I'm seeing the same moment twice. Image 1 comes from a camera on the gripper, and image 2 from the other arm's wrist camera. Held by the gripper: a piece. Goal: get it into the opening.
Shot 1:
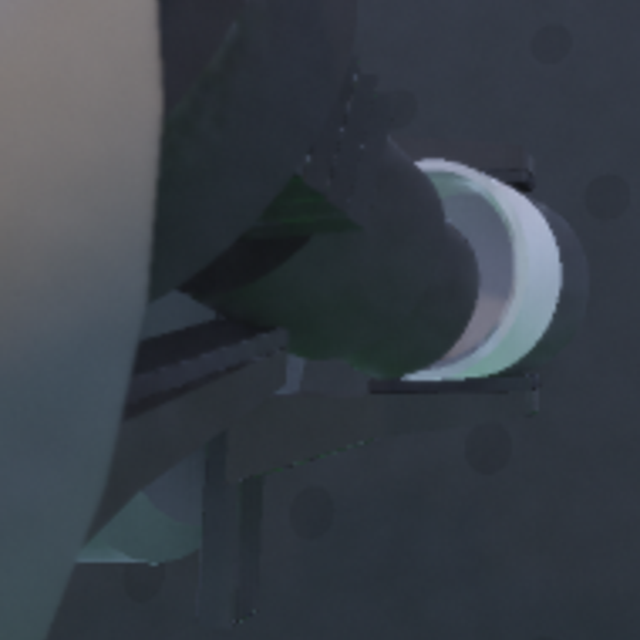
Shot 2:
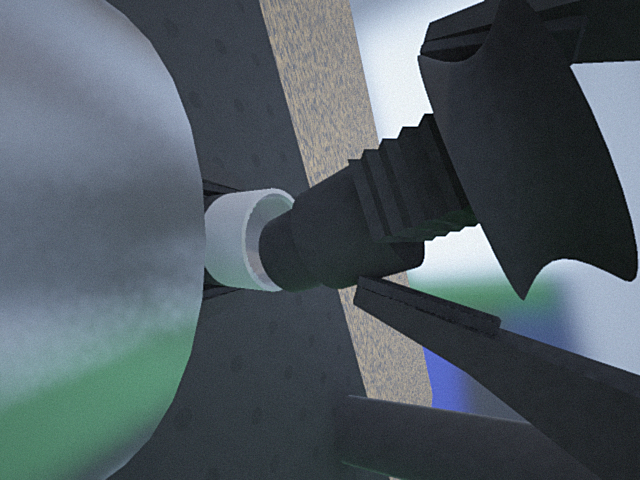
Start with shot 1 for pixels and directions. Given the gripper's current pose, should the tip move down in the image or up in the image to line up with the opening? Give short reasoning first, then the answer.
Tip at [408, 298], opening at [424, 267]
Gap along the axis ≈ 3.6 mm
Pushed straight in, it lands at [419, 300]
Its miss has a component of 33.3 px down in the image
Scale that way ≈ 7.72 px/mm
Offset = 33.3 / 7.72 = 4.3 mm
Answer: Up
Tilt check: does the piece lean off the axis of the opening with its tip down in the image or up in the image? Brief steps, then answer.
Tip at [408, 298]
30 mm back along its center line: [266, 190]
If it were straight, that would be at [282, 282]
The difference has a component of 89.1 px up in the image
At about 9.99 px/mm, that's 89.1 / 9.99 = 8.9 mm
Its rear end leans asin(8.9 / 30) = 17° that way, so its tip points down in the image
Answer: Down
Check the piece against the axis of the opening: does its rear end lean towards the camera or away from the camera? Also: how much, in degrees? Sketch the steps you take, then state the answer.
Tip at [408, 298]
30 mm back along its center line: [266, 190]
If it were straight, that would be at [282, 282]
The difference has a component of 45.1 px away from the camera
At about 8.49 px/mm, that's 45.1 / 8.49 = 5.3 mm
Its rear end leans asin(5.3 / 30) = 10° that way, so its tip points towards the camera
Answer: 10 deg away
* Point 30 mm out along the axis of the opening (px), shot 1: [308, 243]
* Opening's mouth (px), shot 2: [278, 239]
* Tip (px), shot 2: [287, 255]
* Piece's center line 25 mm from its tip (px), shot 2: [364, 222]
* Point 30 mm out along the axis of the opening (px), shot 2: [381, 239]
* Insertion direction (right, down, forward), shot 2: [-0.87, 0.00, 0.50]
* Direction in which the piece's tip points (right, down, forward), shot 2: [-0.76, 0.33, 0.57]
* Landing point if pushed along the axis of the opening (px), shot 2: [277, 255]
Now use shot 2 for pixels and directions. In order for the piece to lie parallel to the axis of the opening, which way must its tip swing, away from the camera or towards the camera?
Towards
